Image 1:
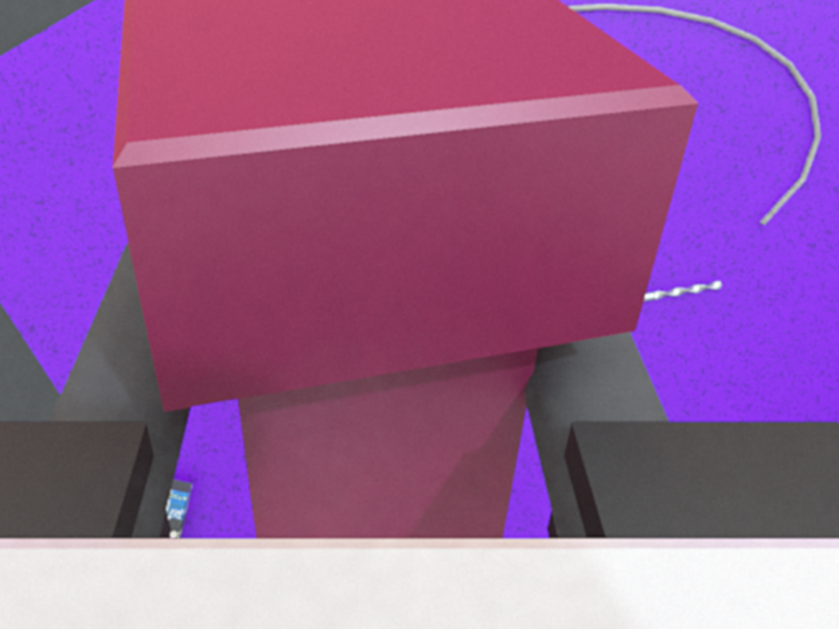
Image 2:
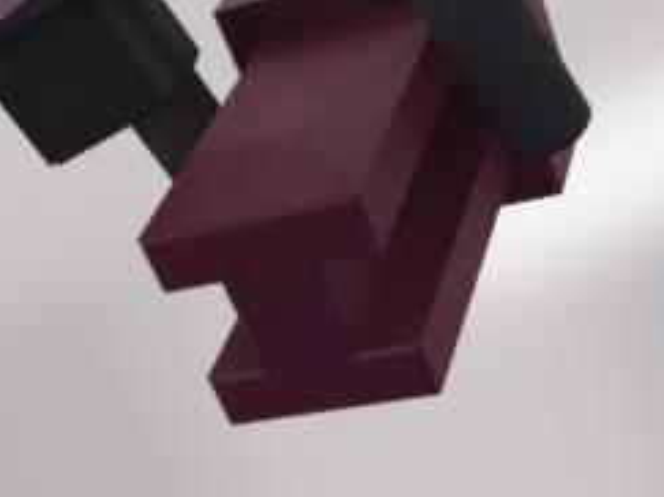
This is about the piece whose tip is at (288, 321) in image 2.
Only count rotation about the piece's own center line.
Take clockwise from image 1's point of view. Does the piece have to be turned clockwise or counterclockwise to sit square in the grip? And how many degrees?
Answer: 13 degrees clockwise
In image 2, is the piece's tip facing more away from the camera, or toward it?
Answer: toward
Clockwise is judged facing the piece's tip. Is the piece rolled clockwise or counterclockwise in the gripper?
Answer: clockwise
